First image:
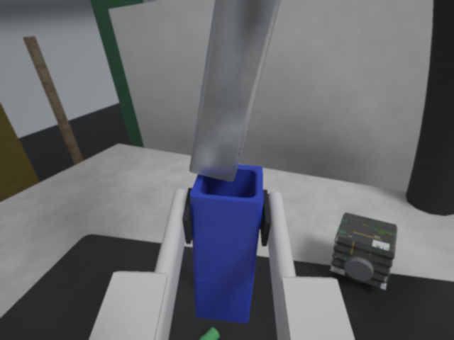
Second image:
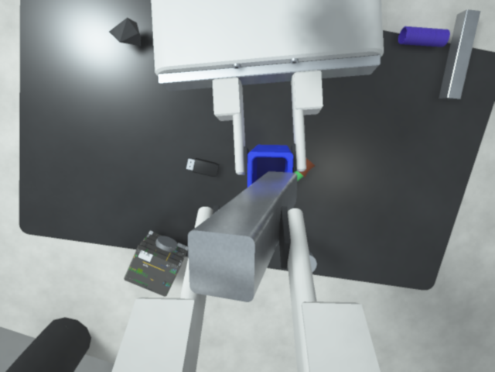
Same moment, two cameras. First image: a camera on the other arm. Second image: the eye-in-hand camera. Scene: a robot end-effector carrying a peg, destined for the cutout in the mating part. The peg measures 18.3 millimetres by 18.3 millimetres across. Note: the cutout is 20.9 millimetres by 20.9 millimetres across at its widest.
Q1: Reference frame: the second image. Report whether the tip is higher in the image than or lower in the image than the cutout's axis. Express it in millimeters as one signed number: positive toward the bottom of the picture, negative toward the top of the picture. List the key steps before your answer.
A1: Tip at (281, 187), cutout at (269, 174)
Gap along the axis ≈ 1.8 mm
Pushed straight in, it lands at (281, 186)
Its miss has a component of 11.9 px toward the bottom of the picture
Scale that way ≈ 1.65 px/mm
Offset = 11.9 / 1.65 = 7.2 mm
=> 7.2

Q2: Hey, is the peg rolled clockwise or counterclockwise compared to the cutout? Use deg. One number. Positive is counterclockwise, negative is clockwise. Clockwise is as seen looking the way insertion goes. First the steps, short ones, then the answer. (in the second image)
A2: Across its tip, its midline runs from (266, 186) to (296, 188)
Matched to the cutout, that would run from (266, 186) to (296, 188)
So it's rolled about 0°
=> 0

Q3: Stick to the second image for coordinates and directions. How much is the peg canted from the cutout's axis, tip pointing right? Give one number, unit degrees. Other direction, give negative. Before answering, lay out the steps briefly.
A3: Tip at (281, 187)
50 mm back along its center line: (263, 210)
If it were straight, that would be at (282, 211)
The difference has a component of 19.8 px left
At about 2.34 px/mm, that's 19.8 / 2.34 = 8.5 mm
Its tail end leans asin(8.5 / 50) = 10° that way, so its tip points right
=> 10

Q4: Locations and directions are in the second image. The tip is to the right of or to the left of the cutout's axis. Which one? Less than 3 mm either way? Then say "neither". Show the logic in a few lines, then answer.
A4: Tip at (281, 187), cutout at (269, 174)
Gap along the axis ≈ 1.8 mm
Pushed straight in, it lands at (281, 186)
Its miss has a component of 11.8 px right
Scale that way ≈ 1.68 px/mm
Offset = 11.8 / 1.68 = 7.0 mm
=> right

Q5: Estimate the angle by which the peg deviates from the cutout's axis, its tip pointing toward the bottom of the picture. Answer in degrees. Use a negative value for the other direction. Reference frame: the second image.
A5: 0

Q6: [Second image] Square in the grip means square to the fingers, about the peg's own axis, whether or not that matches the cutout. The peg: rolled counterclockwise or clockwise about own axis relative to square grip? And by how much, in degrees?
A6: 0°
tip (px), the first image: (214, 165)
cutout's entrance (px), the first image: (229, 179)
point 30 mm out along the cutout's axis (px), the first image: (232, 105)
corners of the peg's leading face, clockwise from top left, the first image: (197, 151), (237, 160), (234, 182), (187, 171)
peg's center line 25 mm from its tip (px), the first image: (226, 108)
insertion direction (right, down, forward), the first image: [-0.03, 0.86, 0.51]
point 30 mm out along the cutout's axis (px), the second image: (268, 184)
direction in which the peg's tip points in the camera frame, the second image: [0.26, -0.20, 0.94]
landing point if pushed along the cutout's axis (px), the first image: (214, 169)

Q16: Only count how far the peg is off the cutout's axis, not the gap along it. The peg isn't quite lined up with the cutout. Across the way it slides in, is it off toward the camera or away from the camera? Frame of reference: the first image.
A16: away

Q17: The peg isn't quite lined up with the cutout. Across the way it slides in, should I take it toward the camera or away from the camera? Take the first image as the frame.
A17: toward
